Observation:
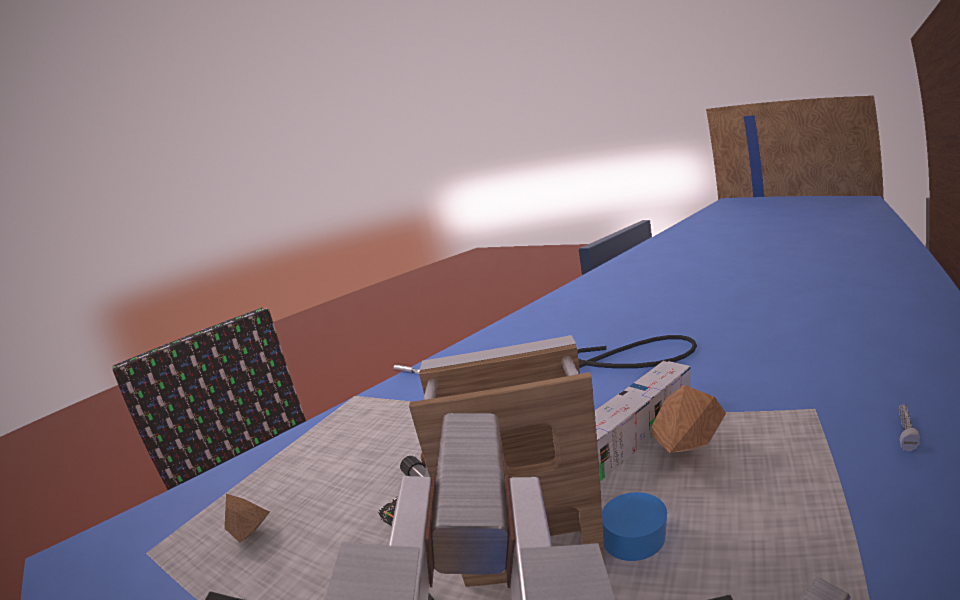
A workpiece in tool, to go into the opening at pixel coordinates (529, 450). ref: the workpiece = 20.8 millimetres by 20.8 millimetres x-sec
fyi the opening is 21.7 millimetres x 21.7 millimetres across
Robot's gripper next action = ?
Roll the workpiece 11° anticlockwise, as seen from its back end. Shift the workpiece 23 mm to the right and 16 mm away from the viewer. Then push it straight in.
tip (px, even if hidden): (470, 435)
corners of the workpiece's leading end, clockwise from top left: (443, 413), (497, 413), (495, 456), (445, 456)
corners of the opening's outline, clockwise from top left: (499, 433), (551, 424), (557, 466), (507, 474)
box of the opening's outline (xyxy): [499, 424, 557, 474]
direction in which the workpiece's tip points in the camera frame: [-0.01, -0.29, 0.96]
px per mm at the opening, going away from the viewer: 1.9
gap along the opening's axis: 11 mm
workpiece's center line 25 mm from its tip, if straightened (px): (468, 475)
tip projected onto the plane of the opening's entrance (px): (471, 421)
